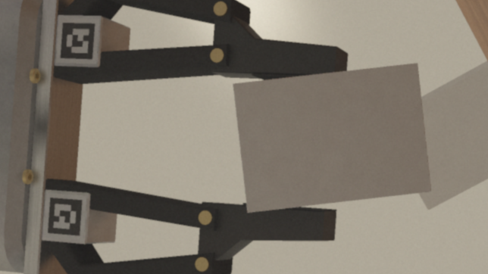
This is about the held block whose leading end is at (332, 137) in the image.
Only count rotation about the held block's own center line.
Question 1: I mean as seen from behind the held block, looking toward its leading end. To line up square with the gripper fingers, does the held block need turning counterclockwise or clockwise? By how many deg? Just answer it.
11 degrees counterclockwise

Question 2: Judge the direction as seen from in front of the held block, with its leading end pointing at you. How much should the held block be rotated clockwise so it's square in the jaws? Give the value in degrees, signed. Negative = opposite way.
11

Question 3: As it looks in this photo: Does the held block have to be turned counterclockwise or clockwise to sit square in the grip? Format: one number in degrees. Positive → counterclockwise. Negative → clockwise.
-11

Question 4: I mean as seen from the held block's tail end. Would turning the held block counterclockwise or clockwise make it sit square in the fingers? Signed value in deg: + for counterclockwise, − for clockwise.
11
